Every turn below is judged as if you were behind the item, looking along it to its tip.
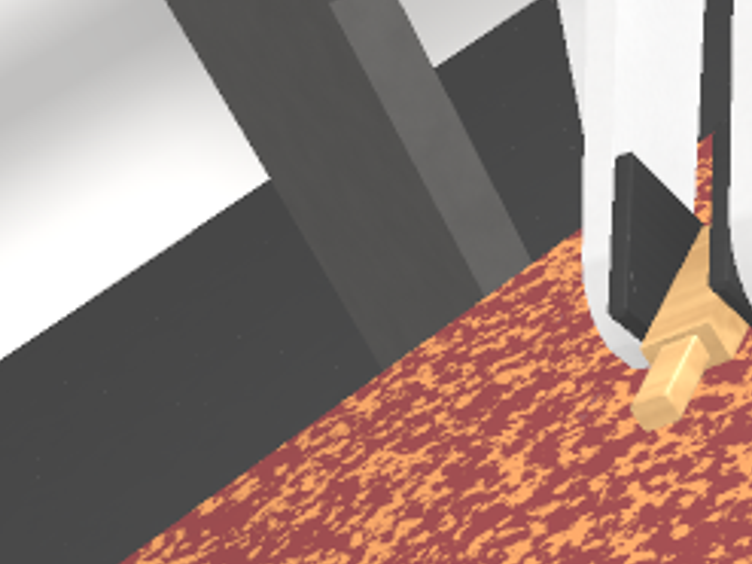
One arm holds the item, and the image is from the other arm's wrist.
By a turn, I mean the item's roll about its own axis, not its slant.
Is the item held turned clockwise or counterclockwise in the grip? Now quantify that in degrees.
6° clockwise
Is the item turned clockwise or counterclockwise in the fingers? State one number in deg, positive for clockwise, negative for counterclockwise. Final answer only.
+6
